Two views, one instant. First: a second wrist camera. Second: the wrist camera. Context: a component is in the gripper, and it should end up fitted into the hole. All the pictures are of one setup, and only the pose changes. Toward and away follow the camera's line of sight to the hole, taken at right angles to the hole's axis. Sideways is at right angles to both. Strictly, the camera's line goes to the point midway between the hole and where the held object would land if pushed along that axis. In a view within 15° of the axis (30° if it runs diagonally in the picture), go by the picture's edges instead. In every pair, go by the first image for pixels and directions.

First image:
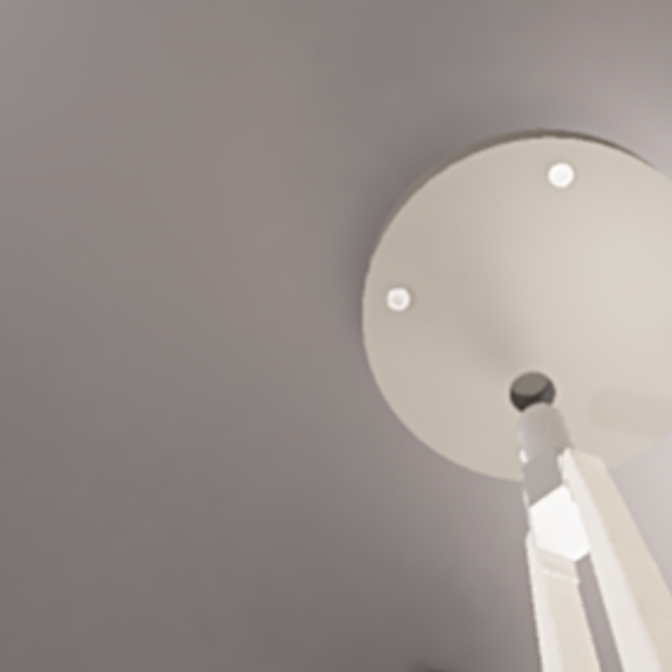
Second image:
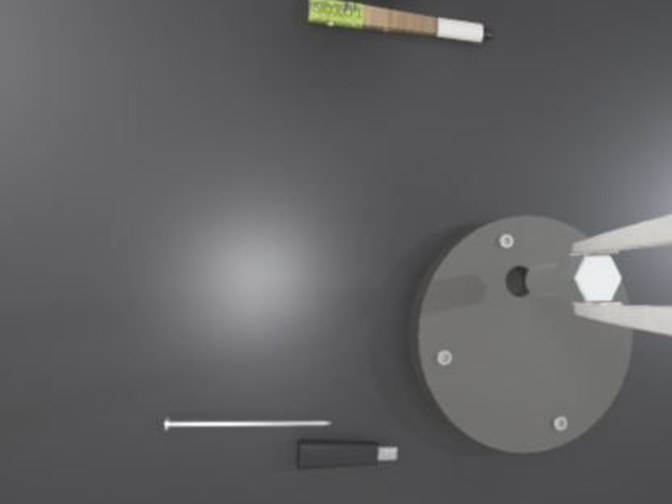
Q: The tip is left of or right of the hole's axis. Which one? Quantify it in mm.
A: 0 mm
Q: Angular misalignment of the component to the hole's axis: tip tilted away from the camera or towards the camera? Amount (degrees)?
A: 0°
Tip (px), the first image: (541, 425)
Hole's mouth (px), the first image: (532, 393)

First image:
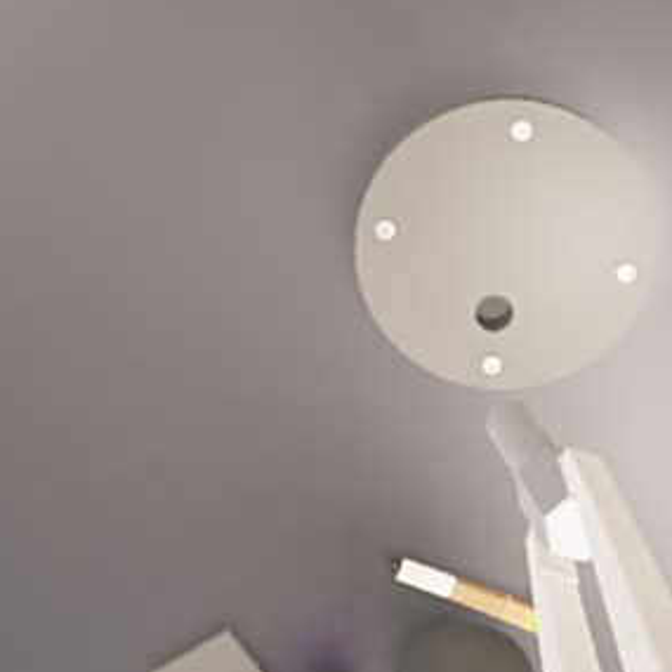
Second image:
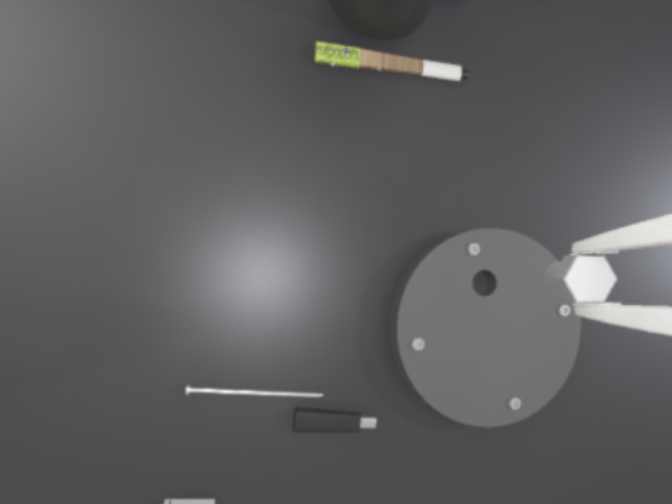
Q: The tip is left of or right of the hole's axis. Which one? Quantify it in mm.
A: Left, 2 mm
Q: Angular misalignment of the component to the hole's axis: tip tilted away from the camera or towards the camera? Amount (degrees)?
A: Towards, 7°
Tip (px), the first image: (510, 421)
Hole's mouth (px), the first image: (494, 313)

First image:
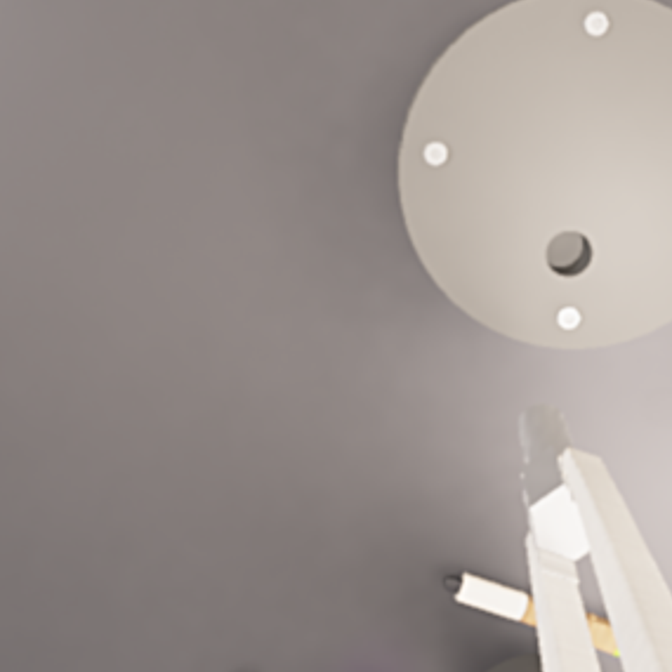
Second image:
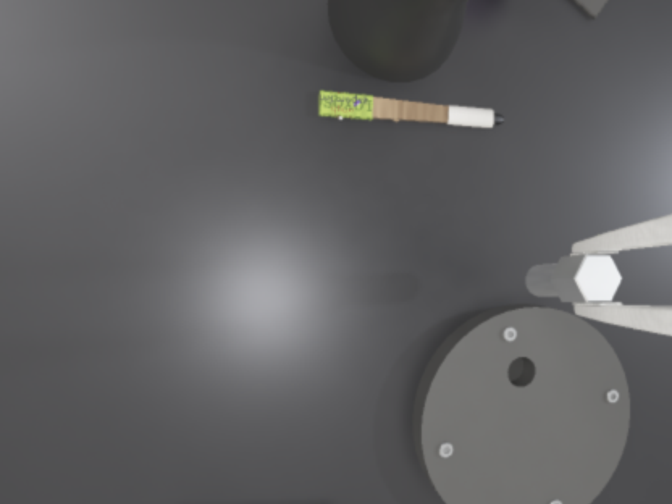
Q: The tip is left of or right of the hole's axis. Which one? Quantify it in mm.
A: Left, 9 mm
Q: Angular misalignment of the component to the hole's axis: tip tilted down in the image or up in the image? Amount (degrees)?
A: Up, 5°
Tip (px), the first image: (541, 425)
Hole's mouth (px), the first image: (569, 253)

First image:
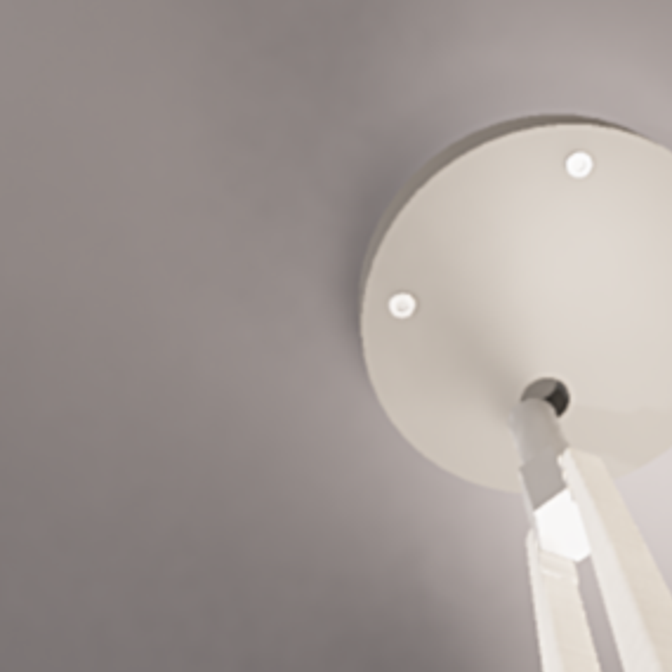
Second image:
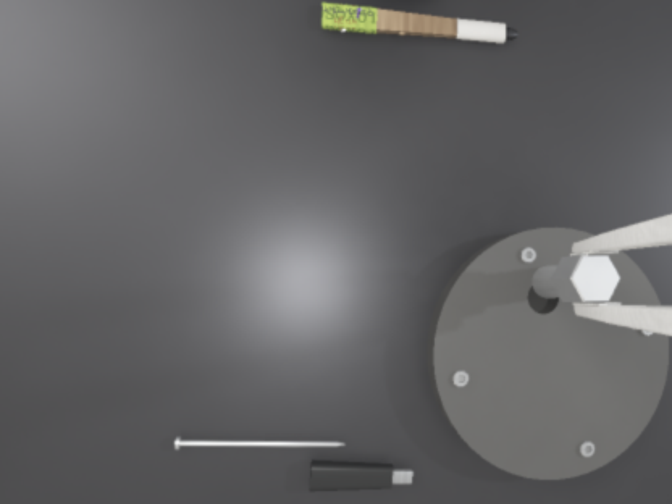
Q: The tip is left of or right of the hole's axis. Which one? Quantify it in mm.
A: Left, 4 mm
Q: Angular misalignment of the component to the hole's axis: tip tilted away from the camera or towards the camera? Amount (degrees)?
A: 0°
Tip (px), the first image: (532, 420)
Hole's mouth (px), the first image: (545, 400)
